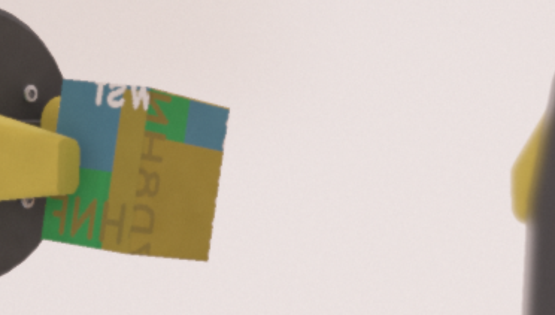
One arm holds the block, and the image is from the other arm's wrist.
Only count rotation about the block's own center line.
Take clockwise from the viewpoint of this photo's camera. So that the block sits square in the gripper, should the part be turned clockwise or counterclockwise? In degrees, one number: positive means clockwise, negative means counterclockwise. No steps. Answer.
-8
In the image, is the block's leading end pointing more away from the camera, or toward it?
toward
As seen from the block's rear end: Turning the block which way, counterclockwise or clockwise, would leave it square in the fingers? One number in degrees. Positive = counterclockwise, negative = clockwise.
-8
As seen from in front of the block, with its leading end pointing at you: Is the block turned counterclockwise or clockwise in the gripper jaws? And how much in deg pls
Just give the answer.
8° clockwise
